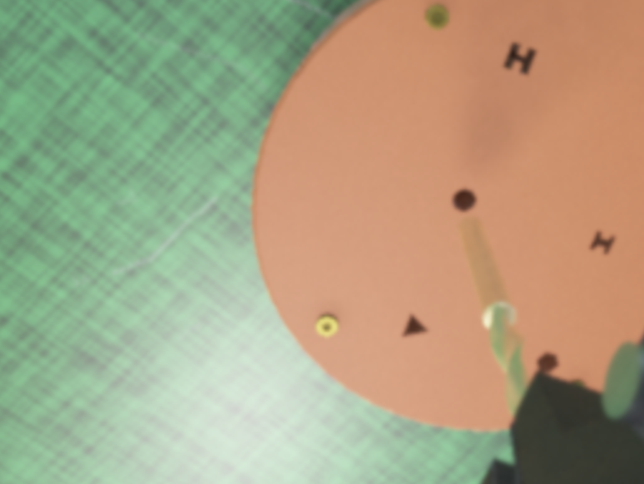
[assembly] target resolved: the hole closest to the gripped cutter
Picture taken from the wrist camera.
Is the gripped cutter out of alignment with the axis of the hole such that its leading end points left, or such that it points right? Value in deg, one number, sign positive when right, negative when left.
-0.2
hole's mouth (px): x=464, y=200
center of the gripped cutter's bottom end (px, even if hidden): x=470, y=226
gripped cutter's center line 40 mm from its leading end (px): x=514, y=360
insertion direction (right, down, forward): [-0.11, -0.29, 0.95]
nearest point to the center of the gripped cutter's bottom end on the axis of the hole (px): x=471, y=223
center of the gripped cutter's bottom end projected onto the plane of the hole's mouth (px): x=462, y=203
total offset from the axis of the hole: 1 mm
